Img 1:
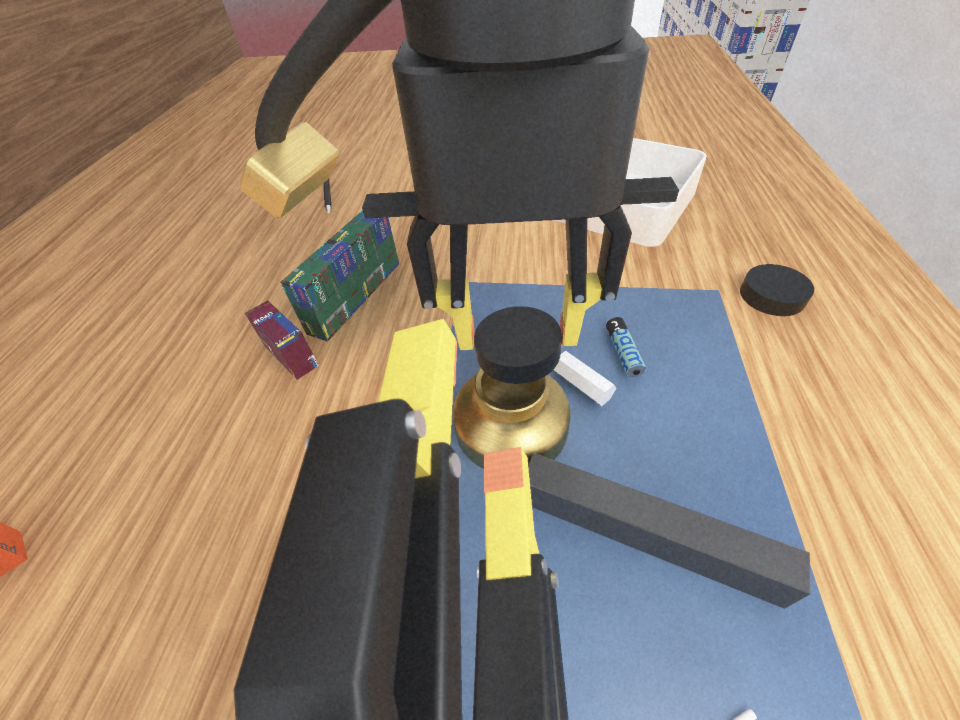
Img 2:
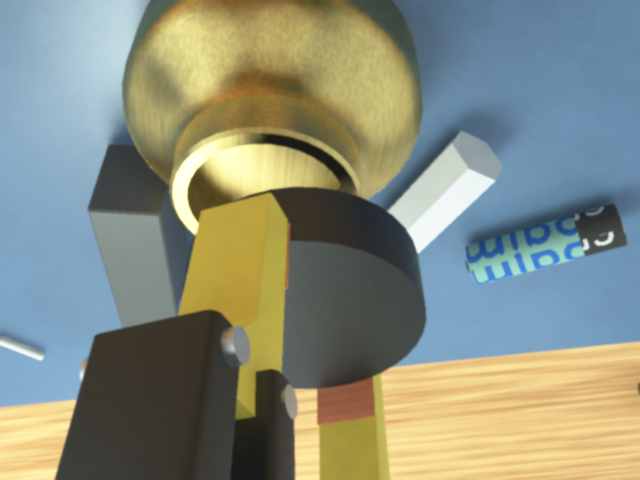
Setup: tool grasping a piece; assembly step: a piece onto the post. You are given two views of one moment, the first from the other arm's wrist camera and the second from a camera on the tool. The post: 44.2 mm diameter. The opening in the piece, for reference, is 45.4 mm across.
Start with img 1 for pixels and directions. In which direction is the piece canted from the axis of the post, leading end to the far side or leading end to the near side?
Near side
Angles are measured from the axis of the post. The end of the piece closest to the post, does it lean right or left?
It leans right.
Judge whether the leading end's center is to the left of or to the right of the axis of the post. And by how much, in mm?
Right, 4.9 mm
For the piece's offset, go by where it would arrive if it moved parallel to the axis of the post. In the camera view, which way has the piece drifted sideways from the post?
To the right
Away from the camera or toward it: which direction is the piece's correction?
Toward the camera.
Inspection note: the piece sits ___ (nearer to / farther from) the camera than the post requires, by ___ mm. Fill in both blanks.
Farther from, 7.9 mm
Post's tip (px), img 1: [510, 381]
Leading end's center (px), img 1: [518, 352]
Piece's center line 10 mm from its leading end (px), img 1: [517, 340]
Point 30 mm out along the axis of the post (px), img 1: [509, 347]
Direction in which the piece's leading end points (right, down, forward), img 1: [0.11, 0.68, 0.72]
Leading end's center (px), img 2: [303, 270]
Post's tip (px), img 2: [266, 203]
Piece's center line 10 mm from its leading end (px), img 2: [302, 308]
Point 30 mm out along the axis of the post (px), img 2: [256, 312]
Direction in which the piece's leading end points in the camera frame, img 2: [0.00, -0.73, 0.69]
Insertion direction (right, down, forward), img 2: [0.01, -0.76, 0.64]
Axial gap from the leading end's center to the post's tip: 17.6 mm
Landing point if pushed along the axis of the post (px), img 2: [305, 210]
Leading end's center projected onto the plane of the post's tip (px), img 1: [518, 371]
